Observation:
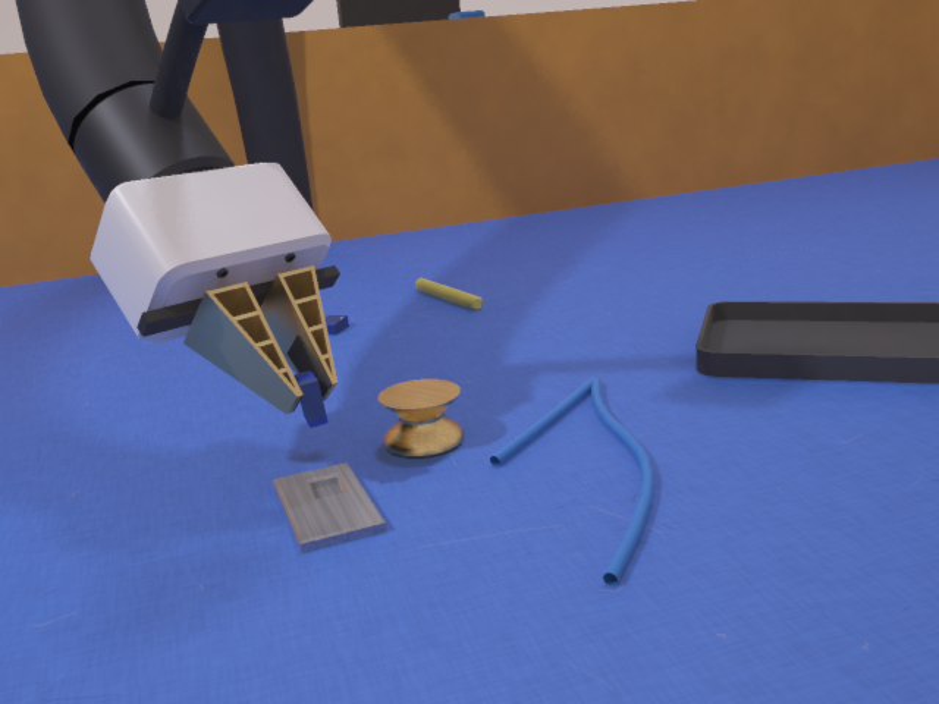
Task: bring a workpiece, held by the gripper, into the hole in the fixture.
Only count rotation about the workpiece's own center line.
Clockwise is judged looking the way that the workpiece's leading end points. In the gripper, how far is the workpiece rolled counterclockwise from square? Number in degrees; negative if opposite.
-28
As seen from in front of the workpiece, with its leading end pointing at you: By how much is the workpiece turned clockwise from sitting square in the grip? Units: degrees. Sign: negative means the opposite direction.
-28
